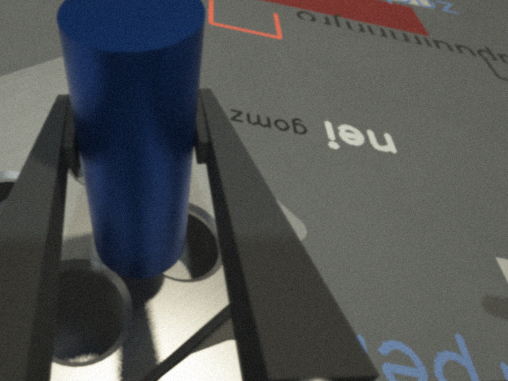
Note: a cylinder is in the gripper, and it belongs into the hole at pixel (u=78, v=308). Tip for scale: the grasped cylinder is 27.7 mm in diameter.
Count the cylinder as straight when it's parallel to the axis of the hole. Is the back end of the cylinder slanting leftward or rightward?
It slants leftward.
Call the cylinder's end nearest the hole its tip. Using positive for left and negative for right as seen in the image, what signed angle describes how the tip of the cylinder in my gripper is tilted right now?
-11.2°
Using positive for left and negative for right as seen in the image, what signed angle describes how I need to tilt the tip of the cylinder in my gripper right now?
11.2°
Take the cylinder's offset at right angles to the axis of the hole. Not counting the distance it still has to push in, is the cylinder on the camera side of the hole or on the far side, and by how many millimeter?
On the far side, 20.3 mm.
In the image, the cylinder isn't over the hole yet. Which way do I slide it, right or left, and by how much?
Left, 12.6 mm
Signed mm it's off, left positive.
-12.6 mm
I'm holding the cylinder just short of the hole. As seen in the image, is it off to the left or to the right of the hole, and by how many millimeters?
To the right, 12.6 mm
